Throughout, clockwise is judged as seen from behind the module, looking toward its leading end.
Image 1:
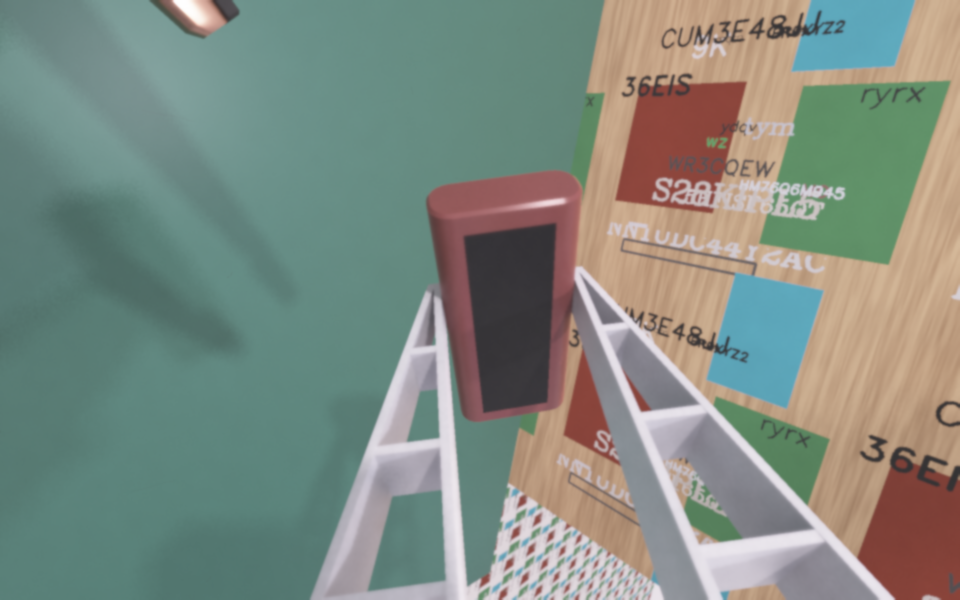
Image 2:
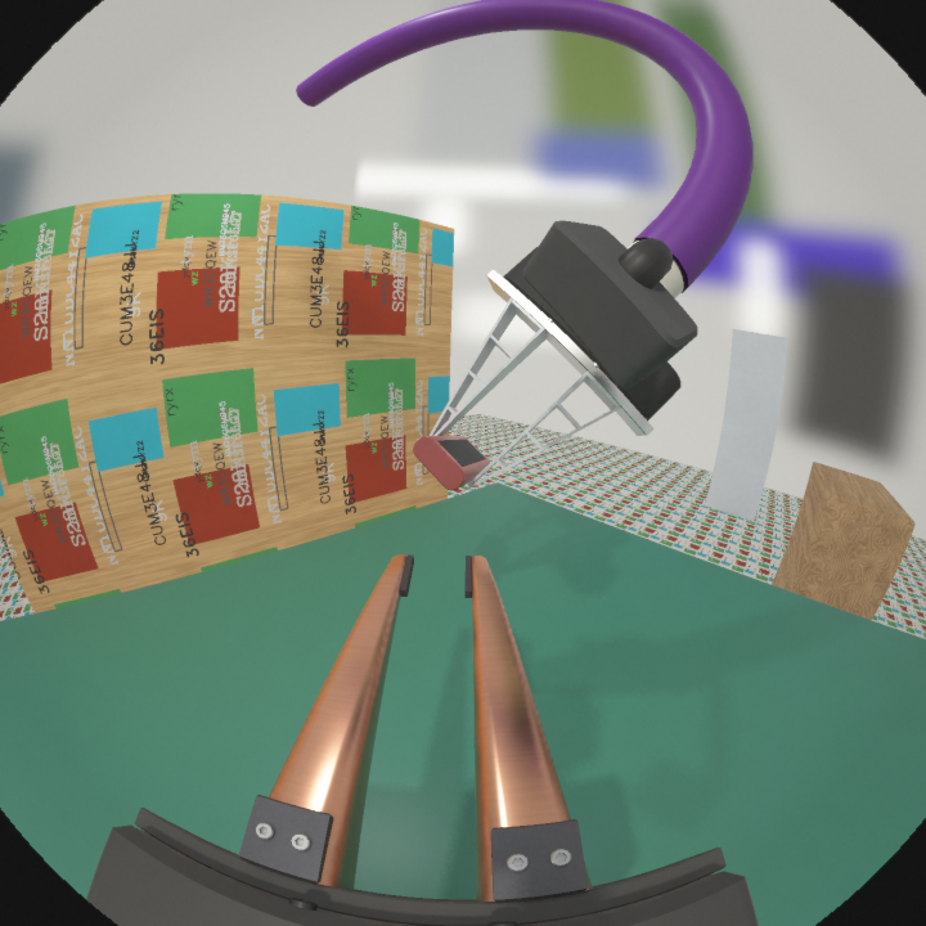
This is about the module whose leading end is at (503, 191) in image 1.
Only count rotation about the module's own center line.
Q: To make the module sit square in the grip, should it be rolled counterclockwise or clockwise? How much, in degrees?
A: 2.3° counterclockwise
